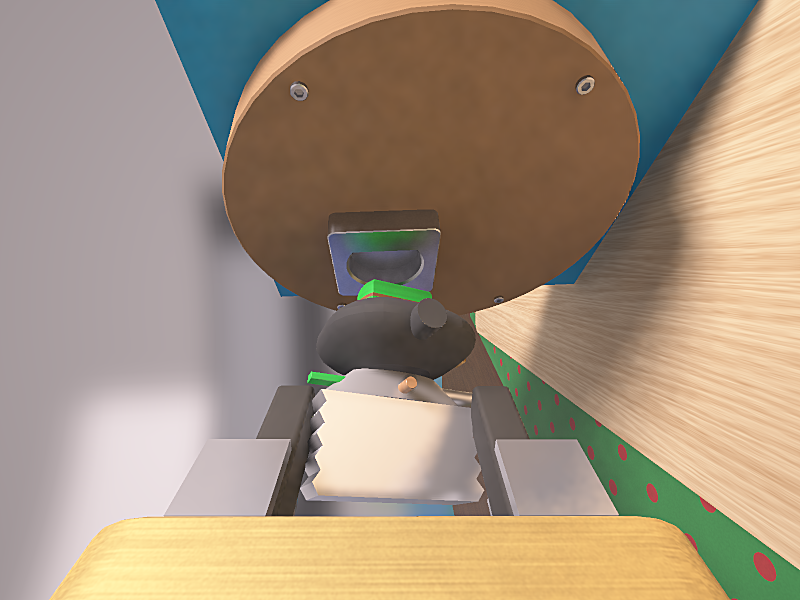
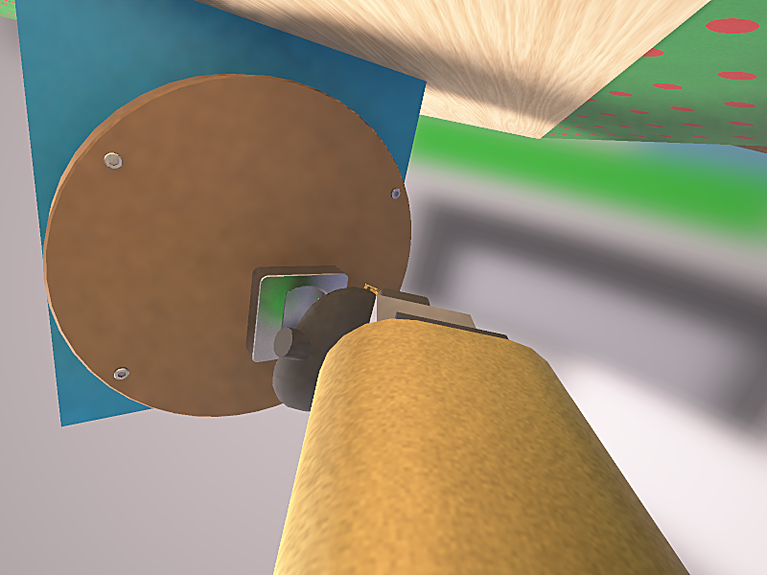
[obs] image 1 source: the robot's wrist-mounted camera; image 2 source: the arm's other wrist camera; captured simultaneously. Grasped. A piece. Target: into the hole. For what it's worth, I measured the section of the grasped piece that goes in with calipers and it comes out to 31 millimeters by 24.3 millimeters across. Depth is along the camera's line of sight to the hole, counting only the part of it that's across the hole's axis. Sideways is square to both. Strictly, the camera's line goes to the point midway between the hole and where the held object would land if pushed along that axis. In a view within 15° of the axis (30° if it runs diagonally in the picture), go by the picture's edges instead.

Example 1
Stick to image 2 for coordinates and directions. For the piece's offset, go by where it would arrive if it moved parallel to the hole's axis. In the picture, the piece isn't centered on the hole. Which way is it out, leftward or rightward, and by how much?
Rightward, 3 mm

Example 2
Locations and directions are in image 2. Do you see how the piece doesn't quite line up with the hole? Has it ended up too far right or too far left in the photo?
It's ended up too far right.

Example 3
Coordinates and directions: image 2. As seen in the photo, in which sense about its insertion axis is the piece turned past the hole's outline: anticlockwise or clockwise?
clockwise

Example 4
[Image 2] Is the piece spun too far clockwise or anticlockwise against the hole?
clockwise

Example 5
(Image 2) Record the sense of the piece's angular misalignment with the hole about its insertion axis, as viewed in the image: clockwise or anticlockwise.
clockwise

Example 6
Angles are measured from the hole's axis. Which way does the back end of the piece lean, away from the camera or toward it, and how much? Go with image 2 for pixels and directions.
Away from the camera, 4 degrees.

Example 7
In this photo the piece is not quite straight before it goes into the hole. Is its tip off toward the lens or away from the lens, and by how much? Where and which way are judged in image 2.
Toward the lens, 4°

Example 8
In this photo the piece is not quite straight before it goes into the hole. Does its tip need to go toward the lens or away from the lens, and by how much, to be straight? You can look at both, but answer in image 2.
Away from the lens, 4°

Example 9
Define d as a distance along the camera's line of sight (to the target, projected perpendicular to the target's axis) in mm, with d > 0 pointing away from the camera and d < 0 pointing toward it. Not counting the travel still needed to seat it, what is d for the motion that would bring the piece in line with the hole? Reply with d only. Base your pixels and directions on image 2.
1
